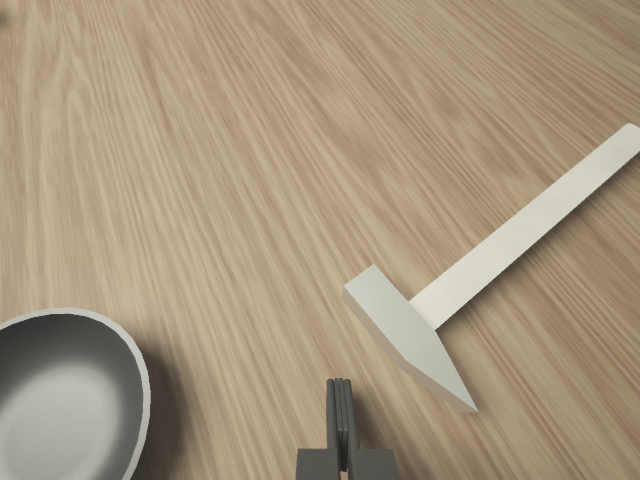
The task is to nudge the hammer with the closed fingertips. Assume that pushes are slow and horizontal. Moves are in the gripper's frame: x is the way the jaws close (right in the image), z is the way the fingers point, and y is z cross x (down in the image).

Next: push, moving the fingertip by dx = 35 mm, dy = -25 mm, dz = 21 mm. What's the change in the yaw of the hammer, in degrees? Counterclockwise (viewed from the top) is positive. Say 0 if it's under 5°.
0

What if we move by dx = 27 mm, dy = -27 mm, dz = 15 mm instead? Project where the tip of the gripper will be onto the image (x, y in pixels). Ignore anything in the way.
(390, 329)
